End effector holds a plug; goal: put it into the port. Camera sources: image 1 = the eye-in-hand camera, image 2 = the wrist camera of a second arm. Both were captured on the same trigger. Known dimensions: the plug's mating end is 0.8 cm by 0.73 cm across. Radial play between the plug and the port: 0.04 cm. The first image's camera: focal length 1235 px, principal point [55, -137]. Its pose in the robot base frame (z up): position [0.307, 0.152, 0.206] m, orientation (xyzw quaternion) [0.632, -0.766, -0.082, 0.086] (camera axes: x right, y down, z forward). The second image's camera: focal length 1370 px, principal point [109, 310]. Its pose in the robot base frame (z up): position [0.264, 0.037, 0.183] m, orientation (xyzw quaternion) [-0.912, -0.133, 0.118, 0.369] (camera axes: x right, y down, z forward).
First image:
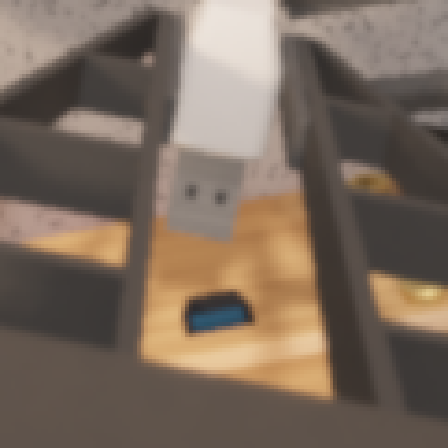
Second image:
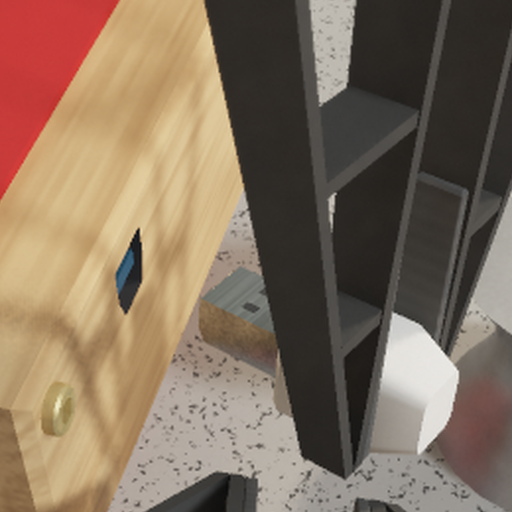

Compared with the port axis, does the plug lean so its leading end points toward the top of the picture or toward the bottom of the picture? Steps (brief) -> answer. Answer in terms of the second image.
Leading end at [217, 305]
20 mm back along its center line: [363, 376]
If it were straight, that would be at [386, 332]
The difference has a component of 46.0 px toward the bottom of the picture
At about 8.88 px/mm, that's 46.0 / 8.88 = 5.2 mm
Its rear end leans asin(5.2 / 20) = 15° that way, so its leading end points toward the top of the picture
So: up
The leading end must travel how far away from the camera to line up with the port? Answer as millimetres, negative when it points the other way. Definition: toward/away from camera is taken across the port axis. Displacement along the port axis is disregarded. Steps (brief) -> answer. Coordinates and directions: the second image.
The second image: leading end at [217, 305], port at [130, 274]
The first image: leading end at [198, 223], port at [216, 311]
Let g be the gap along the axis, d the offset away from the second image's camera, and s the offset downward in the second image
s ≈ 2.0 mm
In the second image it looks 10.7 mm out along the axis: 0.95 g + 0.3 d = 10.7
In the first image it looks -0.3 mm across the axis (right is positive): -0.73 d + 0.69 s = -0.3
Solving: g = 10.5 mm, d = 2.3 mm
So: -2.3
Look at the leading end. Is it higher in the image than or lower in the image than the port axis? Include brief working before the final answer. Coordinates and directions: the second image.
Leading end at [217, 305], port at [130, 274]
Gap along the axis ≈ 10.5 mm
Pushed straight in, it lands at [133, 292]
Its miss has a component of 16.8 px toward the bottom of the picture
Scale that way ≈ 8.33 px/mm
Offset = 16.8 / 8.33 = 2.0 mm
So: lower
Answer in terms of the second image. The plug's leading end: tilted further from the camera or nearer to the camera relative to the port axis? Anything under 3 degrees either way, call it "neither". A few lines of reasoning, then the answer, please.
If it were straight, the plug would be seen about 76° from end-on
It's seen about 64° from end-on
Its rear end leans 76 - 64 = 12° nearer to the camera, so its leading end points further from the camera
So: further
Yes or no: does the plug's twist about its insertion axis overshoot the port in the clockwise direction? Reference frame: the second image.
Yes
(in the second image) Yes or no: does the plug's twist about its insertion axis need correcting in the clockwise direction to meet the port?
No
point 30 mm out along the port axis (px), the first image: [176, 90]
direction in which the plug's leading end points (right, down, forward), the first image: [-0.15, 0.97, 0.20]
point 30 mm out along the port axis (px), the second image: [382, 314]
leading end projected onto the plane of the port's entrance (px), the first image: [211, 297]
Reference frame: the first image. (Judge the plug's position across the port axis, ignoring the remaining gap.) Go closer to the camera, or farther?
Closer.
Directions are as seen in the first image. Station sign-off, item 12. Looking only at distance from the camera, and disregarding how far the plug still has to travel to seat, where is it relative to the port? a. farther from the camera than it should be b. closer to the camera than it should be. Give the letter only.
a
